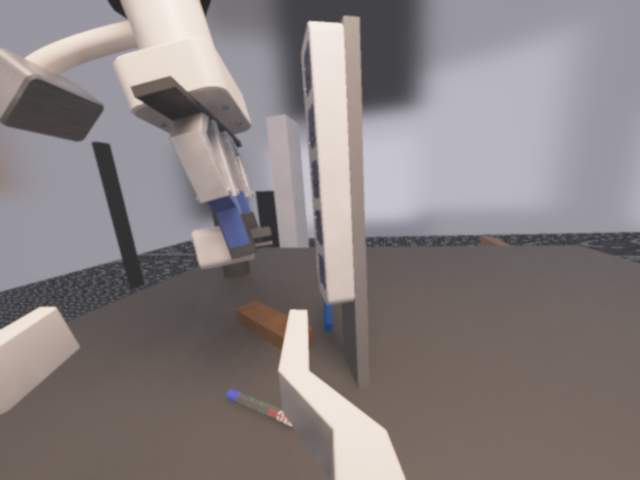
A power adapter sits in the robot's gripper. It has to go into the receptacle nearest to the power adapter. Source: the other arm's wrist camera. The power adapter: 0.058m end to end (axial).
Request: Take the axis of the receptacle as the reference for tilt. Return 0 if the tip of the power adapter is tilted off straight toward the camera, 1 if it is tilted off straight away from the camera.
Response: 1
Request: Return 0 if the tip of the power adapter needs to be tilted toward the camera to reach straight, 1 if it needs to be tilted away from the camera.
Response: 0
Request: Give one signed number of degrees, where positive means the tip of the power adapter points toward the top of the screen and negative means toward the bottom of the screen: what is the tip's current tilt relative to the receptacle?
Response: 5
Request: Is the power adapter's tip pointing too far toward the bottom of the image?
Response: No
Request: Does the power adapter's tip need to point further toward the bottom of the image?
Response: Yes
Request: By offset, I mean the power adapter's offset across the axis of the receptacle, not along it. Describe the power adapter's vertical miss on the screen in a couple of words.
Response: Too far down
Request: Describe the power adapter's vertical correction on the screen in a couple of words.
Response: Move it up
